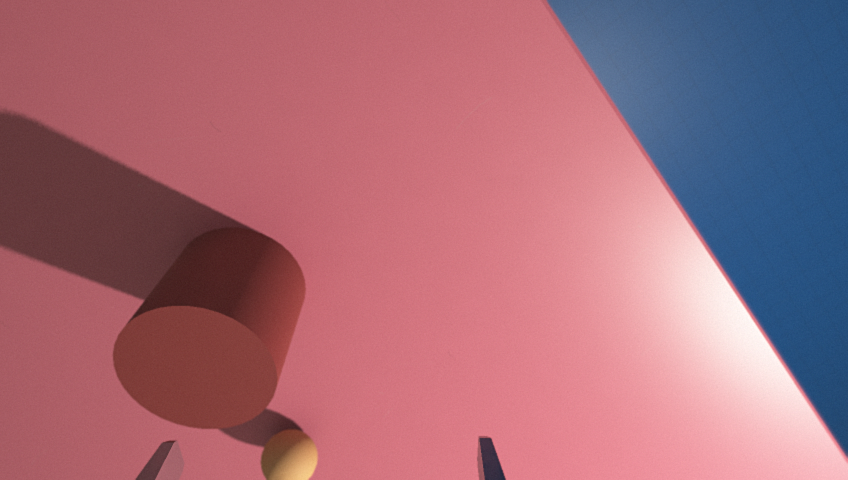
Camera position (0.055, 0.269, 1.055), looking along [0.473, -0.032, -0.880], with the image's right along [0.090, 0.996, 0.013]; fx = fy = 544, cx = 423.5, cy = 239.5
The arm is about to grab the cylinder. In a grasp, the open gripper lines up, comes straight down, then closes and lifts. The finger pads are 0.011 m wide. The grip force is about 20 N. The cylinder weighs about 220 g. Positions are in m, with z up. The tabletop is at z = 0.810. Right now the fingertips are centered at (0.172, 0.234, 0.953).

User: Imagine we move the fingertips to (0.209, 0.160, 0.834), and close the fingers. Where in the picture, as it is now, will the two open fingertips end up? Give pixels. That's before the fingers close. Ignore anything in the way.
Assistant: (149, 318) and (310, 316)

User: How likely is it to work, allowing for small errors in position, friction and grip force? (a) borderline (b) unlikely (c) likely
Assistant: c

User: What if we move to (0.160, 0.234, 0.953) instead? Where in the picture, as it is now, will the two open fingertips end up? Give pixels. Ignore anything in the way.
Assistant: (167, 420) and (475, 415)

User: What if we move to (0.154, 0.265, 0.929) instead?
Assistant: (298, 334) and (574, 330)

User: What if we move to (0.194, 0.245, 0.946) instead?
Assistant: (248, 479) and (515, 475)

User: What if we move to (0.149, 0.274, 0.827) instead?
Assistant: (360, 181) and (537, 179)

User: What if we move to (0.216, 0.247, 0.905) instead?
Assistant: (297, 427) and (505, 424)

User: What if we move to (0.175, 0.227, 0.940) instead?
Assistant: (177, 424) and (451, 420)
